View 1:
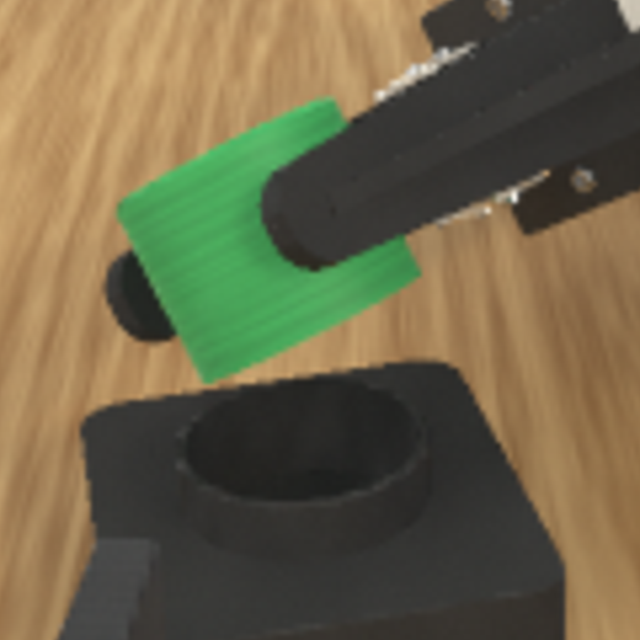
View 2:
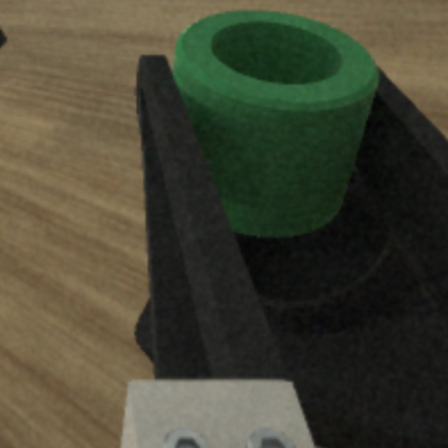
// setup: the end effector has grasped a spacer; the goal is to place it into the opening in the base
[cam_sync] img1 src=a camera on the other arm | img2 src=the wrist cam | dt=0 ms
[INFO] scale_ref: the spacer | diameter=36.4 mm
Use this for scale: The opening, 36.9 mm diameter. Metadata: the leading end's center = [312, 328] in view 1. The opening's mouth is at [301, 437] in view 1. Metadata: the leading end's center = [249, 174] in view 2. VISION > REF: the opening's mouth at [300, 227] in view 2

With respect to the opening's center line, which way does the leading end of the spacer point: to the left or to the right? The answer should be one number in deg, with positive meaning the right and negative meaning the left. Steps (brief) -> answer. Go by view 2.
Leading end at [249, 174]
20 mm back along its center line: [266, 92]
If it were straight, that would be at [210, 105]
The difference has a component of 55.2 px to the right
At about 5.31 px/mm, that's 55.2 / 5.31 = 10.4 mm
Its back end leans asin(10.4 / 20) = 31° that way, so its leading end points to the left
Final answer: -31
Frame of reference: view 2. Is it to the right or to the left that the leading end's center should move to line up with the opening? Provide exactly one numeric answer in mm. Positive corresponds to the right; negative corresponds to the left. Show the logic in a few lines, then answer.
Leading end at [249, 174], opening at [300, 227]
Gap along the axis ≈ 19.9 mm
Pushed straight in, it lands at [284, 235]
Its miss has a component of 17.2 px to the left
Scale that way ≈ 4.69 px/mm
Offset = 17.2 / 4.69 = 3.7 mm
Final answer: 3.7
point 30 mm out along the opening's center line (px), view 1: [287, 261]
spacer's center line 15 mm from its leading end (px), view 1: [266, 237]
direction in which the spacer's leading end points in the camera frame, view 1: [0.45, 0.89, 0.11]
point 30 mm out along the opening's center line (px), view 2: [247, 132]
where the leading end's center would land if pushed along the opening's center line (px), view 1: [320, 443]
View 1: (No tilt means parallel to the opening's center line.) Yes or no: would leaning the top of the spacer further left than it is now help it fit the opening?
no
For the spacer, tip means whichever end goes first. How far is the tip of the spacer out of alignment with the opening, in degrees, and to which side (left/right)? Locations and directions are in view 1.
22 degrees, right
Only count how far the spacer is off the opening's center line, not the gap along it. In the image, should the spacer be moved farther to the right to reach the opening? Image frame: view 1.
No
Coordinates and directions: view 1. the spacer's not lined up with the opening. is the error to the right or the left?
to the right
